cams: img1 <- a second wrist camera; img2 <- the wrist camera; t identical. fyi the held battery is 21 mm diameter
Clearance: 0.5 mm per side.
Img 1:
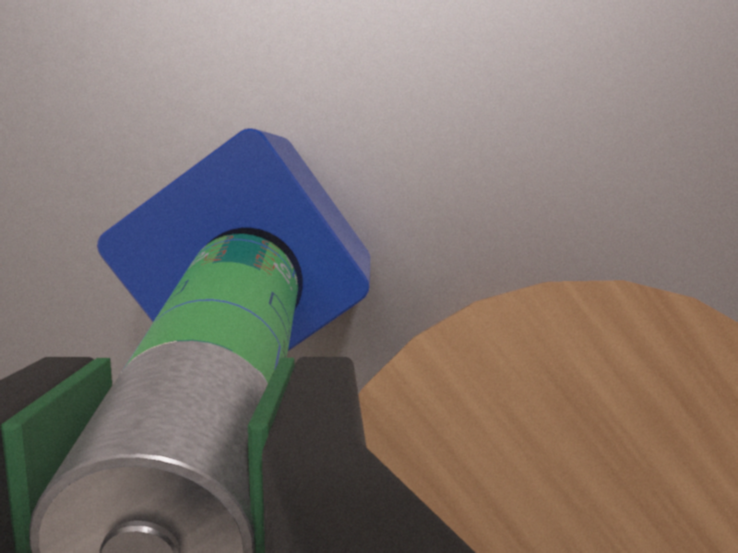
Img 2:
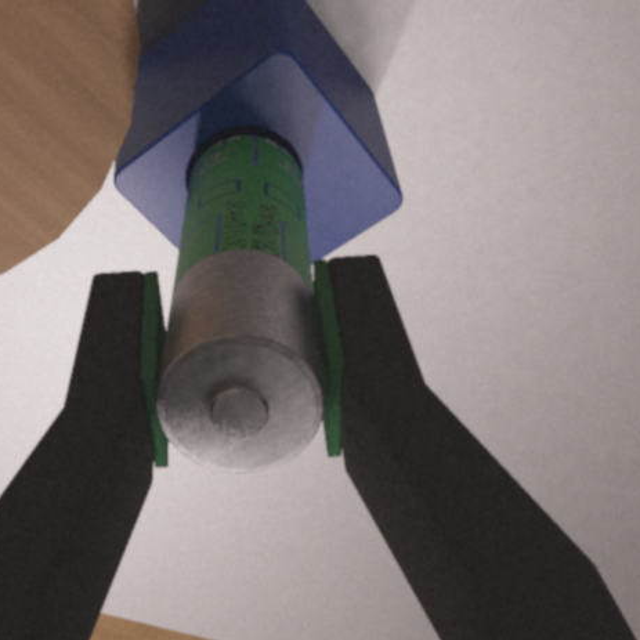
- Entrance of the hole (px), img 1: (248, 282)
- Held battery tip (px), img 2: (246, 191)
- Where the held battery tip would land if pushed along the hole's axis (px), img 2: (245, 179)
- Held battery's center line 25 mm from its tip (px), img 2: (244, 251)
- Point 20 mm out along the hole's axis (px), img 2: (249, 242)
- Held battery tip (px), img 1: (243, 285)
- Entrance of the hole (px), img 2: (244, 179)
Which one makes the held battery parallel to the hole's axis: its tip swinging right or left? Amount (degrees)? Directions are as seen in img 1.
Right, 3°
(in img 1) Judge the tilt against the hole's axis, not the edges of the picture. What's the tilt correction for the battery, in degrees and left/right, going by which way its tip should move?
3° right
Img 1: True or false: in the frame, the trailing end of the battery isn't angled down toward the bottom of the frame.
False
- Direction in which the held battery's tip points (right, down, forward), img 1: [-0.05, -0.35, 0.93]
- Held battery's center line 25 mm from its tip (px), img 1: (221, 341)
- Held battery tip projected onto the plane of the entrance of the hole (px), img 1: (247, 281)
